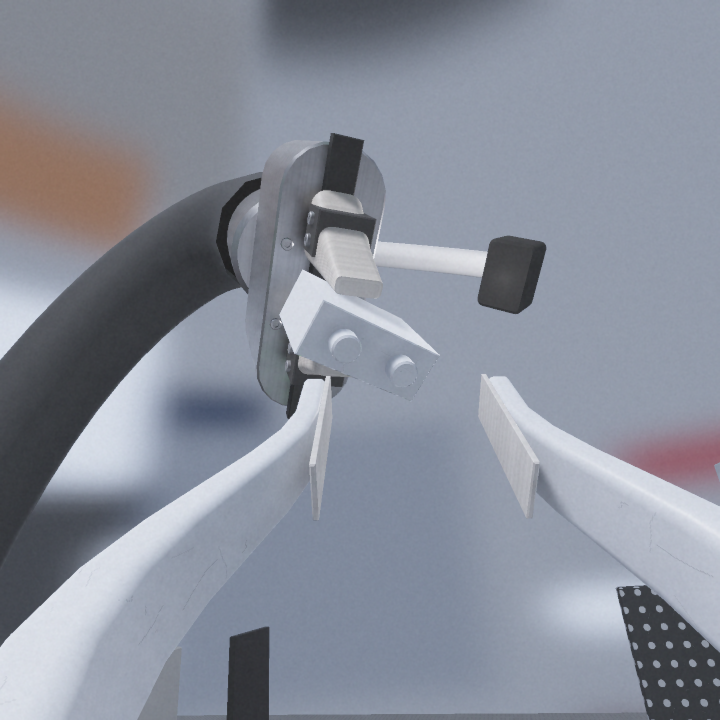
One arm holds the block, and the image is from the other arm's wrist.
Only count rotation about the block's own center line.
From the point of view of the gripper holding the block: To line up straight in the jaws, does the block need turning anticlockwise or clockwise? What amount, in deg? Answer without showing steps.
19 degrees clockwise
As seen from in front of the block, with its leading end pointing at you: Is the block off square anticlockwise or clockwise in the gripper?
clockwise
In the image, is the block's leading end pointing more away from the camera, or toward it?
toward
